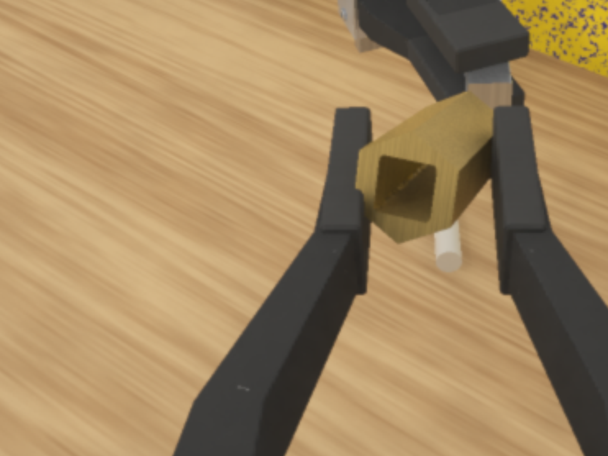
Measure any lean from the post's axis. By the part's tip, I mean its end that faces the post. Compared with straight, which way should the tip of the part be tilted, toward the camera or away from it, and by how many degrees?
Toward the camera, 29°

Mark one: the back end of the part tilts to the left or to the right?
left

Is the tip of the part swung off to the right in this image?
Yes.

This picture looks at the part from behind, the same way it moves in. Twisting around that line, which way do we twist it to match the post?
Counterclockwise.

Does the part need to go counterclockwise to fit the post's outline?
Yes

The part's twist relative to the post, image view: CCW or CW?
CW

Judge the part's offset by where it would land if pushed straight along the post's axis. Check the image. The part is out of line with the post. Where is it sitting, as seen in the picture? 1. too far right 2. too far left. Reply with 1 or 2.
2
